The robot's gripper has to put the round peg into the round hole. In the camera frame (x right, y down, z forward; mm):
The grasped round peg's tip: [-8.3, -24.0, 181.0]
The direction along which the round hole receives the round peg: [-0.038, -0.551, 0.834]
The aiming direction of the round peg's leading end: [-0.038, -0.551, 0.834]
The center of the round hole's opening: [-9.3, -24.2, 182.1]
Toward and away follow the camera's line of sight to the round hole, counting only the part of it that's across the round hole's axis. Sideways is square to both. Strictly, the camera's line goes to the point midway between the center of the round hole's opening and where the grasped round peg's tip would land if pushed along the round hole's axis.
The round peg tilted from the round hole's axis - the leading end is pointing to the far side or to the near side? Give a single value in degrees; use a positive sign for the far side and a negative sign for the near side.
0
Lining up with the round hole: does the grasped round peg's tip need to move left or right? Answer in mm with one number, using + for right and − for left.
-1.0
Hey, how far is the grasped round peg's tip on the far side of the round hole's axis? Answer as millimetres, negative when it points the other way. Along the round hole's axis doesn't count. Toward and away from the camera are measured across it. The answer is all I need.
-0.5
